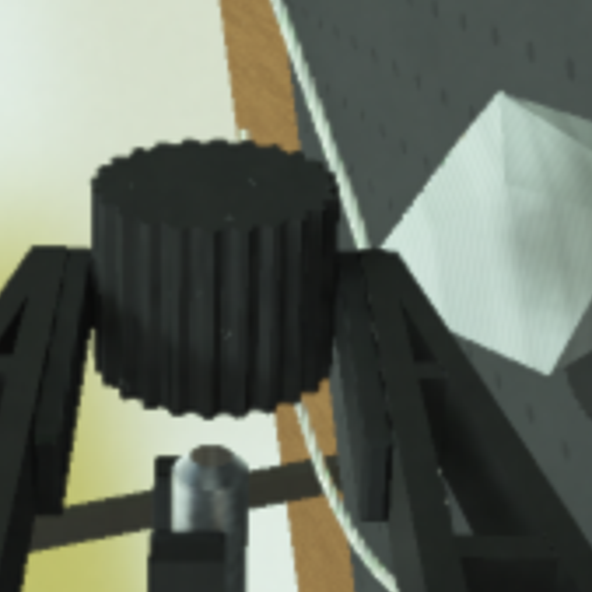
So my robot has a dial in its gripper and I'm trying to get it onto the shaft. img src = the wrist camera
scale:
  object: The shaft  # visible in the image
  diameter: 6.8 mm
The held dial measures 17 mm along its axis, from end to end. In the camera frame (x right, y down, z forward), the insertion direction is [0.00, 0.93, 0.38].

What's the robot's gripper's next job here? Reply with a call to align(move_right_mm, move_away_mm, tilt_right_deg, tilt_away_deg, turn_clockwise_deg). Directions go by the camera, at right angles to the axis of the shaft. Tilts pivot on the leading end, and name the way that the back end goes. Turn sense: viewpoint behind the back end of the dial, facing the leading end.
align(0.0, 0.0, 0, 0, 0)
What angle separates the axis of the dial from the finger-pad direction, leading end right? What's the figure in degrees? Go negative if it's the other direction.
0
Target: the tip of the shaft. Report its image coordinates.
[211, 455]
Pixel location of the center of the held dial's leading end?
[212, 359]
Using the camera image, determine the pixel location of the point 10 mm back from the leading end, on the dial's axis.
[214, 255]
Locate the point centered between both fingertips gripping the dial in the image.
[213, 282]
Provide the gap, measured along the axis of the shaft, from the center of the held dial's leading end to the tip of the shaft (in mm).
9.7
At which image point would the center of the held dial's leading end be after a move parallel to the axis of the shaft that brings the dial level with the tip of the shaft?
[211, 455]
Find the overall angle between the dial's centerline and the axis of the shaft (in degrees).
0
